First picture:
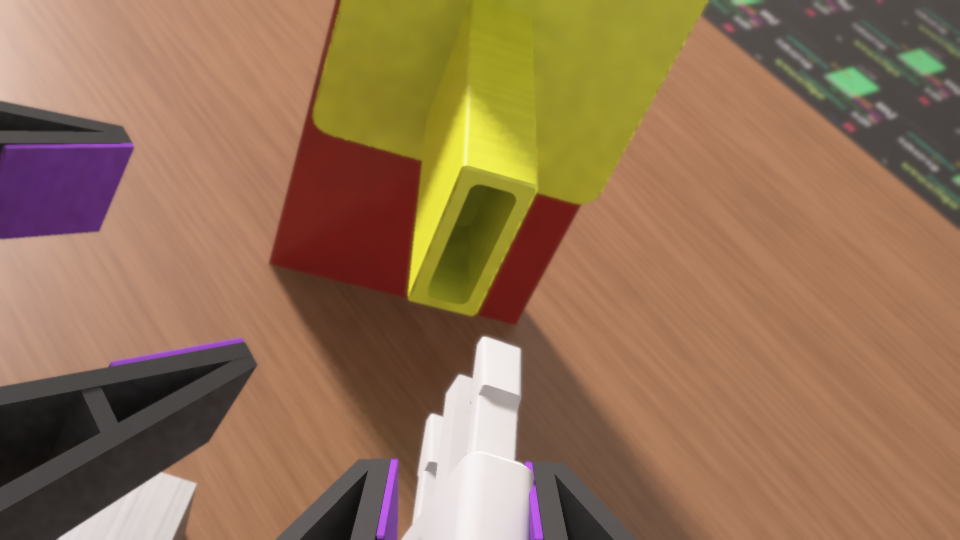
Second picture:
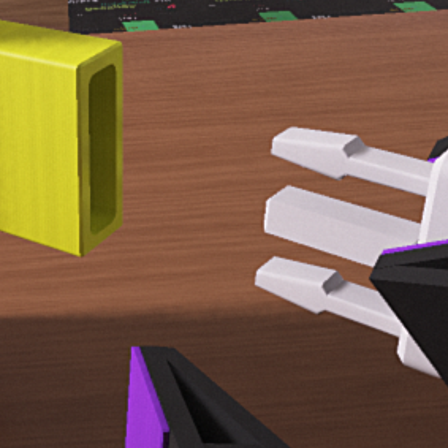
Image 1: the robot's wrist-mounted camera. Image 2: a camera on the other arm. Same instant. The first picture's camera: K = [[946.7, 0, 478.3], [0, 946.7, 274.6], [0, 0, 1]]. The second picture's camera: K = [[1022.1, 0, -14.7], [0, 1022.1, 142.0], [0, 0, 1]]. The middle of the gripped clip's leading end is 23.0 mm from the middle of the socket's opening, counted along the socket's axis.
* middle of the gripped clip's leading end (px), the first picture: x=471, y=387
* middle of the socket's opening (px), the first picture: x=469, y=248
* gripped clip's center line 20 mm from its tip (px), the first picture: x=457, y=525
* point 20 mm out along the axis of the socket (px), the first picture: x=464, y=353
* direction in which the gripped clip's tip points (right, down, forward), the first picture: [0.07, -0.70, 0.71]
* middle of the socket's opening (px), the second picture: x=103, y=151
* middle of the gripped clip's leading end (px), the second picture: x=273, y=207
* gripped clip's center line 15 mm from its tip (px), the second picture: x=397, y=245
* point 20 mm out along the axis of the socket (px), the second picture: x=244, y=187
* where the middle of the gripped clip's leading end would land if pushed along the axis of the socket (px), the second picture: x=110, y=164
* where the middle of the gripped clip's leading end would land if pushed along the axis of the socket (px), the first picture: x=475, y=264
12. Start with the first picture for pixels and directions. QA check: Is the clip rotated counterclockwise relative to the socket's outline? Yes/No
No
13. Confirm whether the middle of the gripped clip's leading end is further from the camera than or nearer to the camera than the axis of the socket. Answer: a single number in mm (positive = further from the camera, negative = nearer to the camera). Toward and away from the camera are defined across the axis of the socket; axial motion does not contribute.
3
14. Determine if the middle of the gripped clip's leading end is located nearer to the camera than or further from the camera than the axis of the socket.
further
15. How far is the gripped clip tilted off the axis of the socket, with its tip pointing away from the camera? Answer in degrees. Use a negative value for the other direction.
0
